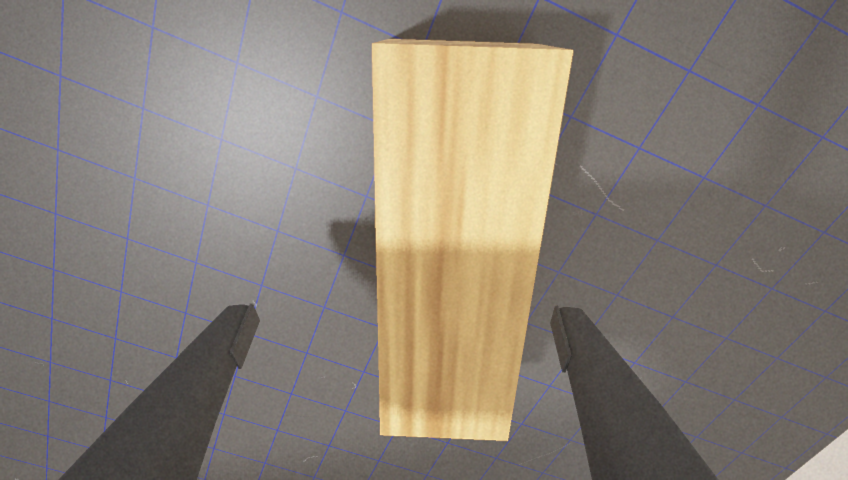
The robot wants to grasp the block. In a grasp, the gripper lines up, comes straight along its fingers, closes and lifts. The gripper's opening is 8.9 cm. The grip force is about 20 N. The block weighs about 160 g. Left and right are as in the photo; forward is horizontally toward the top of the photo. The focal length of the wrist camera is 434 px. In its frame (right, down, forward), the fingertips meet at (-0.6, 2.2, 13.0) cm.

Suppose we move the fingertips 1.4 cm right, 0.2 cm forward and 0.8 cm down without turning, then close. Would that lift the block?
Yes.

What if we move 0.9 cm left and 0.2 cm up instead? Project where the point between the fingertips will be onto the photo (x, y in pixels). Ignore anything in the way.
(373, 316)

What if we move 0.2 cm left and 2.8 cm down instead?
(403, 266)

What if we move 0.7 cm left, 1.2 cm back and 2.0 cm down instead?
(386, 307)

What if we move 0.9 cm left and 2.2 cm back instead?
(375, 367)

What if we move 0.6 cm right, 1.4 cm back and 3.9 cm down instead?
(425, 284)
